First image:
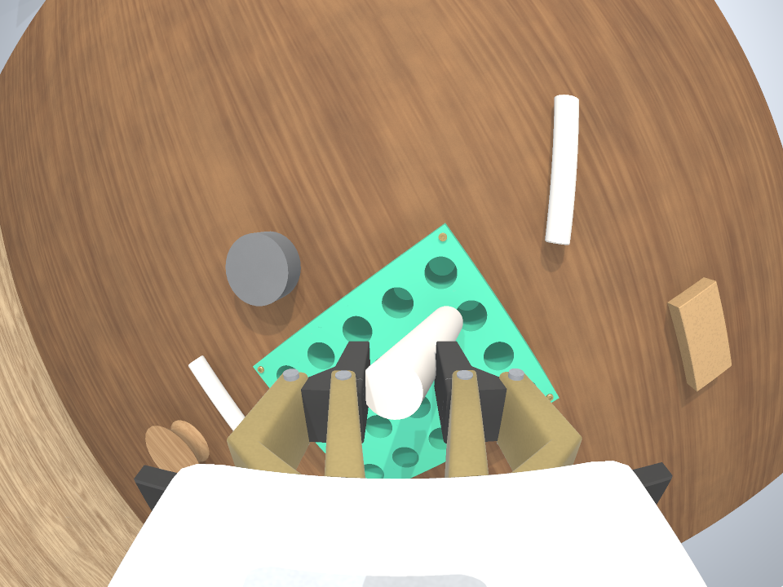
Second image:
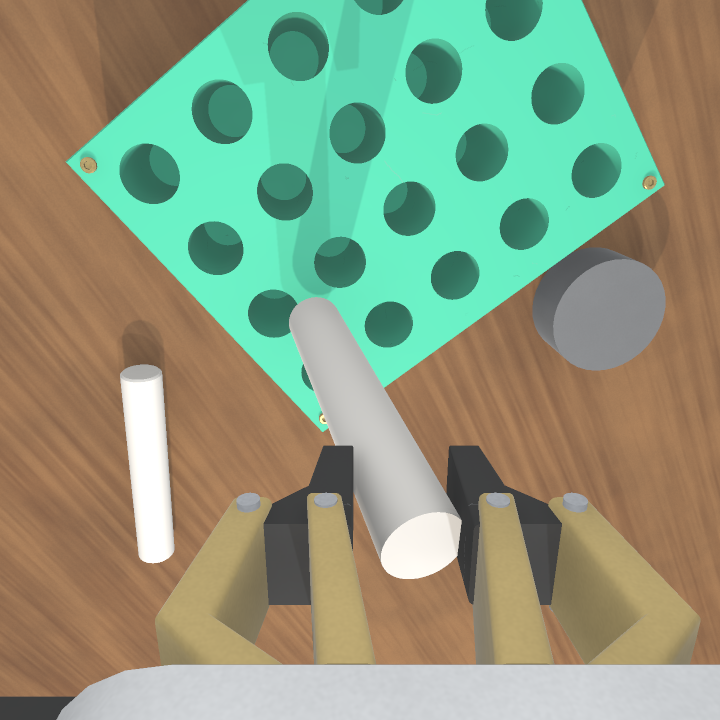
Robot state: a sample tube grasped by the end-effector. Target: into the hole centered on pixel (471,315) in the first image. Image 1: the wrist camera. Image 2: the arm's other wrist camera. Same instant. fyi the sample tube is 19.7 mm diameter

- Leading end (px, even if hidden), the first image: (447, 322)
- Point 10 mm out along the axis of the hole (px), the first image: (472, 320)
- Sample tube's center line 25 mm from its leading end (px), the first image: (440, 330)
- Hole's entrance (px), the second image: (273, 314)
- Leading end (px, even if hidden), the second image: (313, 319)
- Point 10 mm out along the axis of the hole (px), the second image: (273, 322)
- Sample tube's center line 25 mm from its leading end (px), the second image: (328, 350)
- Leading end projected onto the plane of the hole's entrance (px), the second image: (312, 310)
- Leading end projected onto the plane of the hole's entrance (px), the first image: (447, 316)
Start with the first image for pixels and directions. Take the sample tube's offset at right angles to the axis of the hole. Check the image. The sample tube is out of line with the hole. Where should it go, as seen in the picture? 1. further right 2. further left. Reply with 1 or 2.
1
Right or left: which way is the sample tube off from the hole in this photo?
It's off to the left.
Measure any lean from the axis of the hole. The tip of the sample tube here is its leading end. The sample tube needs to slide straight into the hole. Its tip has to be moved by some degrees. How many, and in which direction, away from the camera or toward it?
7 degrees, toward the camera.
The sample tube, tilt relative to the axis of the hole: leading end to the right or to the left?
Right
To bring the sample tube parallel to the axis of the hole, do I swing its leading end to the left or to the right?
Left
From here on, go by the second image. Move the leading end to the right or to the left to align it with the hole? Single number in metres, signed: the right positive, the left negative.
-0.015
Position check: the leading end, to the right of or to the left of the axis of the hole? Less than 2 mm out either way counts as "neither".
Right
